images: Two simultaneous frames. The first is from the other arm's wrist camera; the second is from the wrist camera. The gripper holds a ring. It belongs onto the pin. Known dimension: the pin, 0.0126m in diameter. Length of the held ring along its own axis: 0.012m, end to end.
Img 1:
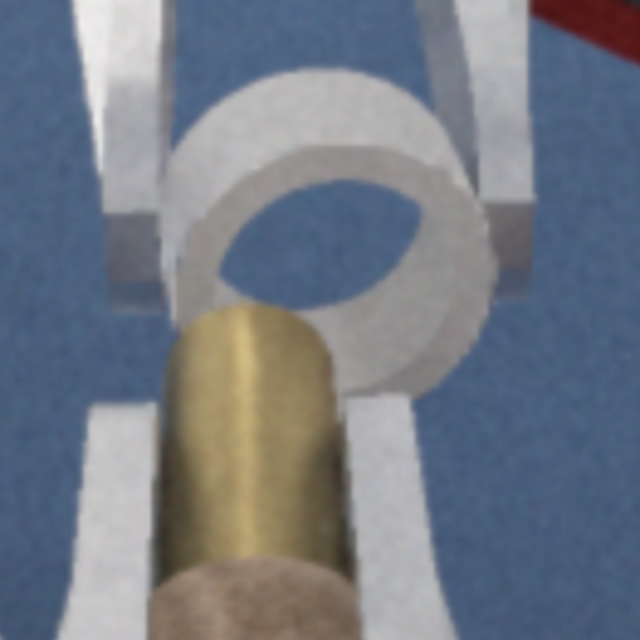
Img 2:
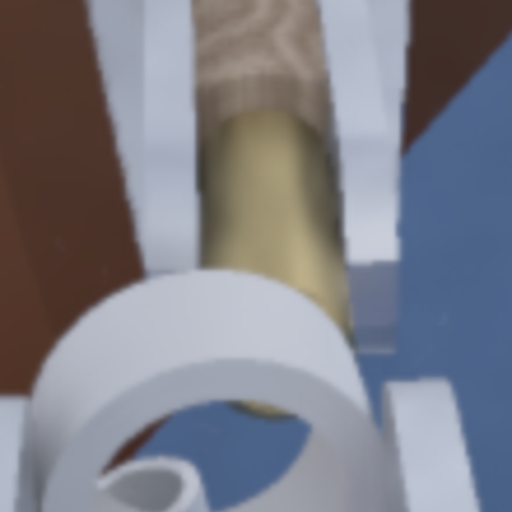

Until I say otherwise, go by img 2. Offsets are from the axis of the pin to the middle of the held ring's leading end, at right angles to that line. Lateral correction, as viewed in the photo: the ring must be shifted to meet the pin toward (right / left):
Right
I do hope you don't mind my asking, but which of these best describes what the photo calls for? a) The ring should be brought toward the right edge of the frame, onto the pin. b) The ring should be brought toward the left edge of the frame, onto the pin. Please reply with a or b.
a
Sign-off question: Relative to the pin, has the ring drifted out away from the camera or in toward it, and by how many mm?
In toward the camera, 2 mm
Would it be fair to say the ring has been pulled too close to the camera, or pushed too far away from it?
pulled
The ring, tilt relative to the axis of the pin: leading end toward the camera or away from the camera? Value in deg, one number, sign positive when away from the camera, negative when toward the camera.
0
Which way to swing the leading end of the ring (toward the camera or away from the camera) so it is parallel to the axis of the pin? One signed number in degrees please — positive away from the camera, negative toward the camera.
0
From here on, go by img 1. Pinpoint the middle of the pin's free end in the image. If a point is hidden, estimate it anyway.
(249, 361)
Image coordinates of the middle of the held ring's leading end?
(335, 287)
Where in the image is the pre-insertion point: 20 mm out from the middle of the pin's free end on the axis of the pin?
(246, 223)
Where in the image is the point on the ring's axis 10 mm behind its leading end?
(314, 222)
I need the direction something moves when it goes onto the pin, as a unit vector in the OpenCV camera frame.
[0.04, 0.31, -0.95]
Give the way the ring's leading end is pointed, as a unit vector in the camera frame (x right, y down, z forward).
[0.16, 0.30, -0.94]
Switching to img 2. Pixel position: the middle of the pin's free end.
(279, 368)
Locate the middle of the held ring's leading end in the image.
(195, 413)
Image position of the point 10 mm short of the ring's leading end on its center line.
(214, 494)
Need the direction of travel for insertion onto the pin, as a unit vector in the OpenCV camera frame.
[-0.05, -0.33, 0.94]
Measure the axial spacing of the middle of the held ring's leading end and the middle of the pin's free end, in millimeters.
8 mm
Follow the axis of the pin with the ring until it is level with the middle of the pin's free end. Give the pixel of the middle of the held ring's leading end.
(194, 357)
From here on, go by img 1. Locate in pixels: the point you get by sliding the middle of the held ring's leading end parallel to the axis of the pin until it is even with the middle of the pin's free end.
(340, 342)
